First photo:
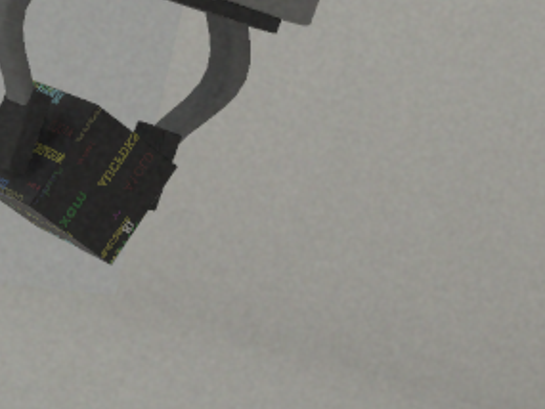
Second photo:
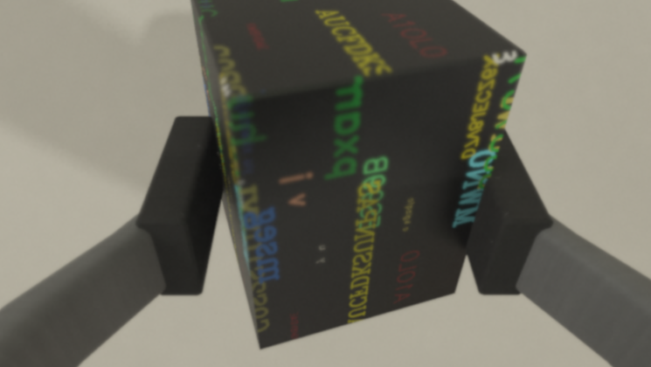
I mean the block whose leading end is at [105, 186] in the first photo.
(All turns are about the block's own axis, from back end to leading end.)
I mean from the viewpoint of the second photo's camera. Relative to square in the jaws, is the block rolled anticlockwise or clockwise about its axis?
anticlockwise
